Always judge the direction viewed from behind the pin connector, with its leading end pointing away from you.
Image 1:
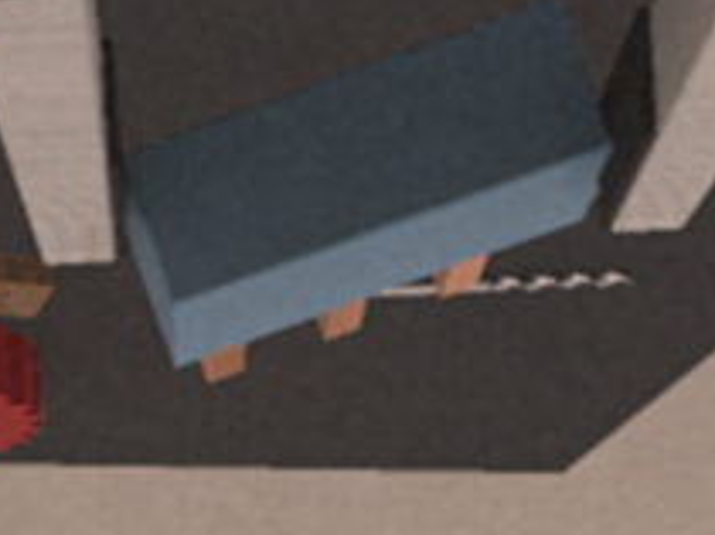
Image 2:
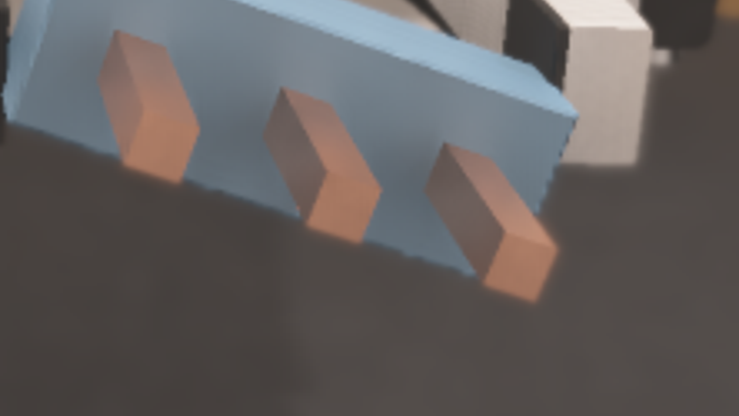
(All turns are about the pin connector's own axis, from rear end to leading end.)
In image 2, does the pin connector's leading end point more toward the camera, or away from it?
Toward
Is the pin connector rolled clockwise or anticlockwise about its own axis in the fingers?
Anticlockwise
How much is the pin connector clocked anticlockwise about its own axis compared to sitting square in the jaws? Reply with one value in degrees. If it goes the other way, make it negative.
17
